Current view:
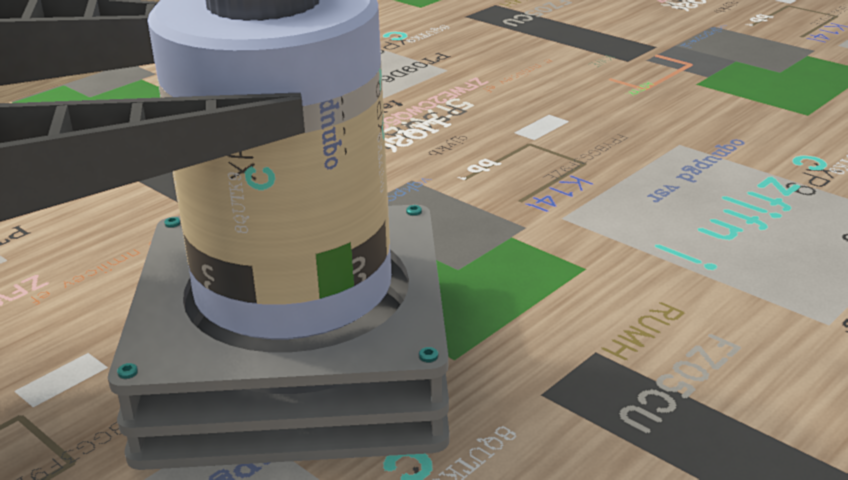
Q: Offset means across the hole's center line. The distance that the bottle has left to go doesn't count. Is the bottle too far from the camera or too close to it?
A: Too close to the camera, by 4 mm.
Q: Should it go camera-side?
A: No.
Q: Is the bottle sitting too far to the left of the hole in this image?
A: Yes
